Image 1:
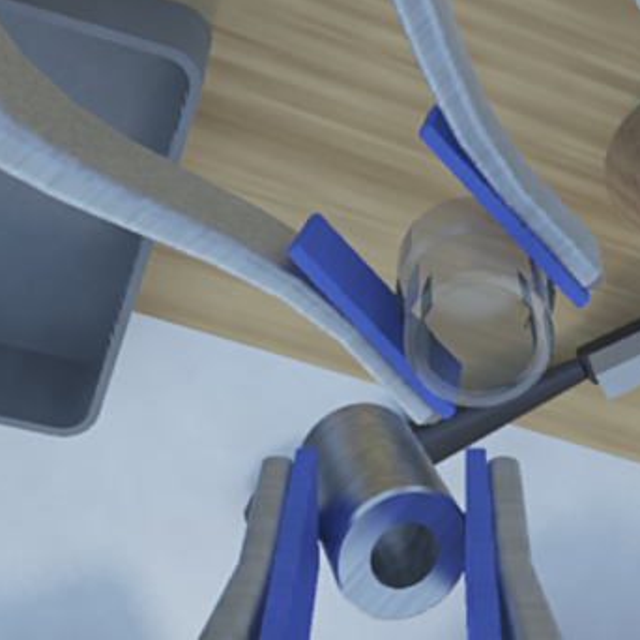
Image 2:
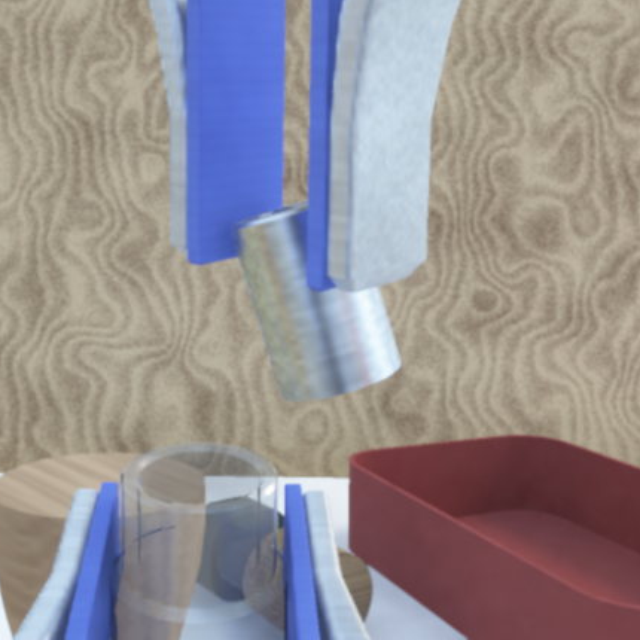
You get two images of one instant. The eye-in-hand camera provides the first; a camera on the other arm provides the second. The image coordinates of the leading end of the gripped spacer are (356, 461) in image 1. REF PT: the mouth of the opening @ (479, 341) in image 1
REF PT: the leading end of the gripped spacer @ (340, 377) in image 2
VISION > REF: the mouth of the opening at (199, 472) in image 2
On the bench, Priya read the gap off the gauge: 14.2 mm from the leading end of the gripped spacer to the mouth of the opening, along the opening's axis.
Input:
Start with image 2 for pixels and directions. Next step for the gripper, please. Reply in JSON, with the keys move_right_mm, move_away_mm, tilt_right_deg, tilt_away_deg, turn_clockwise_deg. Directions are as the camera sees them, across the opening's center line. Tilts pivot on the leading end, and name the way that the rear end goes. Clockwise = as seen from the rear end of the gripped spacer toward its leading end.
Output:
{"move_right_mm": -17.3, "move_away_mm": 3.6, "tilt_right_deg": 17, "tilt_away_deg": -6, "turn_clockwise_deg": 0}
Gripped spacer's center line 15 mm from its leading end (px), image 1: (388, 524)
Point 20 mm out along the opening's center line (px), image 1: (486, 426)
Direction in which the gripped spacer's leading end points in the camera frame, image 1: [-0.30, -0.15, 0.94]
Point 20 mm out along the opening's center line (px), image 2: (199, 320)
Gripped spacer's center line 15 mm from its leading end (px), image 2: (304, 259)
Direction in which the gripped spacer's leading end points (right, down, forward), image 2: [0.29, 0.96, 0.02]
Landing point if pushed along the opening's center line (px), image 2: (337, 489)
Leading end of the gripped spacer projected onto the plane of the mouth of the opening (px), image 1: (363, 398)
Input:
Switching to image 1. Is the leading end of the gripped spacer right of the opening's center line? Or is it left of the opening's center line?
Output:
Left
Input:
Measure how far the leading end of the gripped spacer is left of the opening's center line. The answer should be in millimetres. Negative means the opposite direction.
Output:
15
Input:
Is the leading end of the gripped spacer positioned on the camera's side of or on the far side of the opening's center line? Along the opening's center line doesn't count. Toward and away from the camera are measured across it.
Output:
Far side
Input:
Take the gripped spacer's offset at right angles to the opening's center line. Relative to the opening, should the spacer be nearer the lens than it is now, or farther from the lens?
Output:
Nearer
